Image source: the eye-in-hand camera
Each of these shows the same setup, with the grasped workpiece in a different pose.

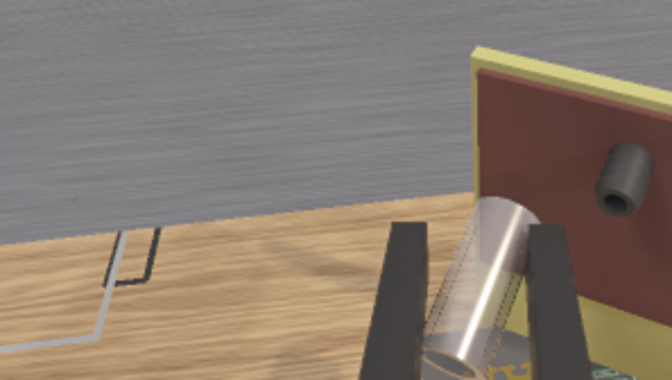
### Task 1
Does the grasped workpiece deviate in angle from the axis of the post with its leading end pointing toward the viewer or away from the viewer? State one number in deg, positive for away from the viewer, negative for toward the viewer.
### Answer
-13.8
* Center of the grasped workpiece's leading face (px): (508, 215)
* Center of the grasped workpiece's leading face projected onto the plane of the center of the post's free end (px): (524, 184)

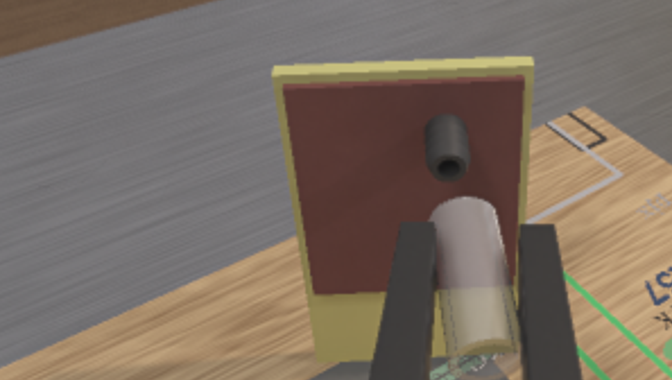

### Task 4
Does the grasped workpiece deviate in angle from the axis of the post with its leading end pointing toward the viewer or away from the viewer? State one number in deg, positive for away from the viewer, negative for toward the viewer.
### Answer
-7.7

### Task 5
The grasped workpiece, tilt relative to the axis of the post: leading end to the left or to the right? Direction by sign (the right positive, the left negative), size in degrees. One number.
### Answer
-3.7
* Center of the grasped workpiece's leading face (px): (462, 218)
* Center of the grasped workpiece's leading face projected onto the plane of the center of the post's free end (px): (458, 183)

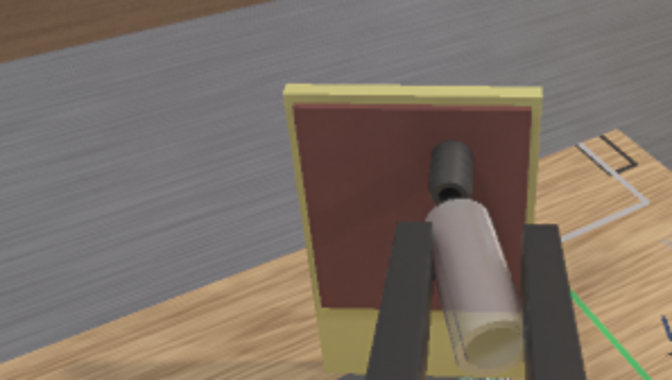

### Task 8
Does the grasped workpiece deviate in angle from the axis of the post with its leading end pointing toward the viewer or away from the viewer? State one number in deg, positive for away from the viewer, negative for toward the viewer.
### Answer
1.3

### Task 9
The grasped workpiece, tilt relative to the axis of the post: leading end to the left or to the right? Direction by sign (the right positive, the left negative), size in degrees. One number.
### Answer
-13.7
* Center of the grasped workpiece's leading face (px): (456, 224)
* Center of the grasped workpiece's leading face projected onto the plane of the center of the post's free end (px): (457, 197)

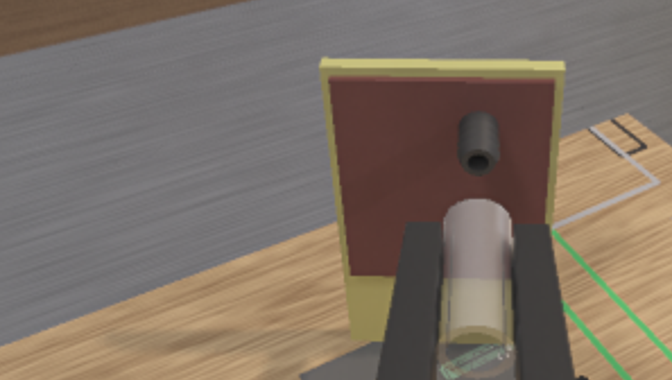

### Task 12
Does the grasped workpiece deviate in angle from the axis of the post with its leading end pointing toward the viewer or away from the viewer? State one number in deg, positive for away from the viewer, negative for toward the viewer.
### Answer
0.0

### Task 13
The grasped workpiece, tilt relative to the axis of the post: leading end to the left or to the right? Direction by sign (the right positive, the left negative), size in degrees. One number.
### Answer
0.0
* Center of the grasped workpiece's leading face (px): (477, 223)
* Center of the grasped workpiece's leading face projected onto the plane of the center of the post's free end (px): (478, 162)

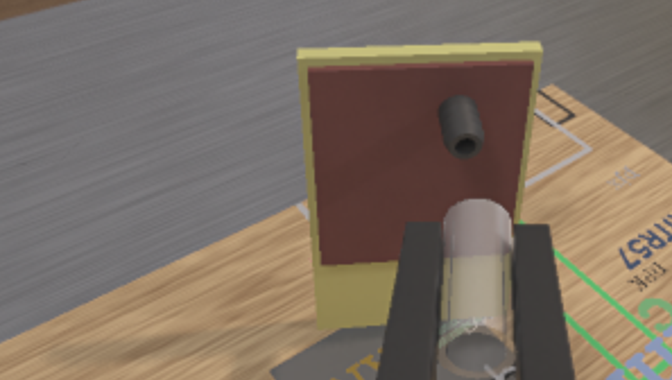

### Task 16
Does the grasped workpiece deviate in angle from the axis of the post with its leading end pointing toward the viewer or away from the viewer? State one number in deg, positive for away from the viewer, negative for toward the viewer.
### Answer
4.2

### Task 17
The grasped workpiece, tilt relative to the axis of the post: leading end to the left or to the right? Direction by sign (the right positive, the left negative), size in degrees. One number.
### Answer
9.0
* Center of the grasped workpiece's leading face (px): (477, 223)
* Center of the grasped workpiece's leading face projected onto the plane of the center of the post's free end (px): (461, 150)

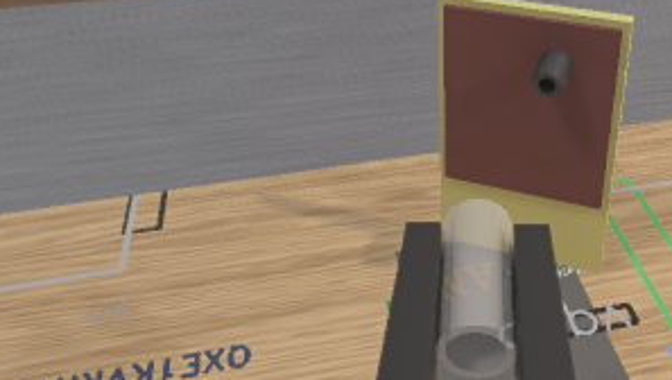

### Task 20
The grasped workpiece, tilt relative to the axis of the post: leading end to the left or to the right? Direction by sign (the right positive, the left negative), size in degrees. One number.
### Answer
-16.0
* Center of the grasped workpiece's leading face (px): (477, 223)
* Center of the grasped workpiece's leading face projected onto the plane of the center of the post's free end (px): (547, 65)

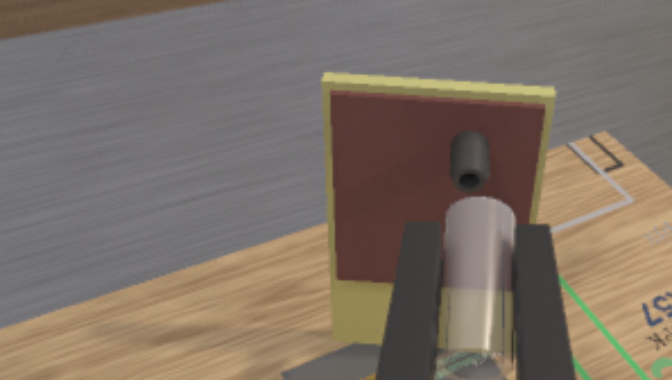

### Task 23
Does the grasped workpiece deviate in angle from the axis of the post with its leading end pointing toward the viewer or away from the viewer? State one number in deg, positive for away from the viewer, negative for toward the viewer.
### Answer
-12.2

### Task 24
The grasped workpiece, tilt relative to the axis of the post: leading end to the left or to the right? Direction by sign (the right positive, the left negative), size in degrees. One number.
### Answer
1.6
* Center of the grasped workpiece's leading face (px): (480, 216)
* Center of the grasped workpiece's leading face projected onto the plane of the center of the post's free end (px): (480, 142)
